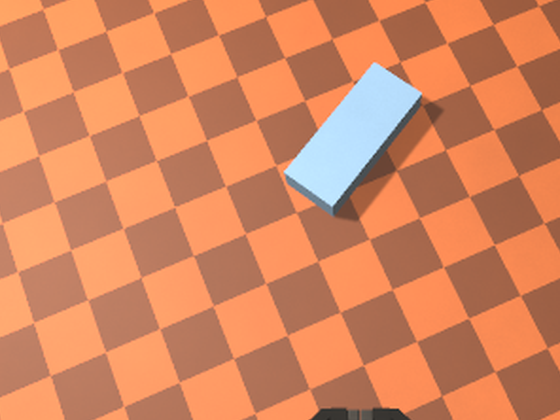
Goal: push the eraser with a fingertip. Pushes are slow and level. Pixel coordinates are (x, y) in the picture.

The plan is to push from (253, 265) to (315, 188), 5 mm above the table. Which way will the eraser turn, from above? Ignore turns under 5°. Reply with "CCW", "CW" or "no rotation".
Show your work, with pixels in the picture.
In the picture, it goes mostly up.
The center of mass is at (354, 139).
The push's line passes through the center of mass.
Pushing up, through the center of mass, slides it with almost no turn.
Answer: no rotation
